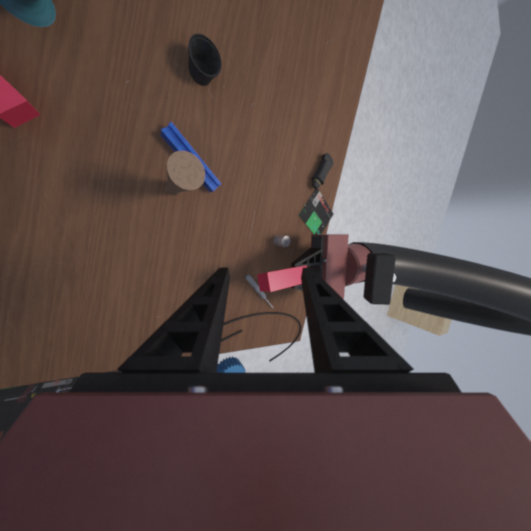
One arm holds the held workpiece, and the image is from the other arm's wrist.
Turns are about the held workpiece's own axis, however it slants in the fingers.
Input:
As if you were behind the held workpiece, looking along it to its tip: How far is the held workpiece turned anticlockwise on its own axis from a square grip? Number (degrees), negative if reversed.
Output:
-15
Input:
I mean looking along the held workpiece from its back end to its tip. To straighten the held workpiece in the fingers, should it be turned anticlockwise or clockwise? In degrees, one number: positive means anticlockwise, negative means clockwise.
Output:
15
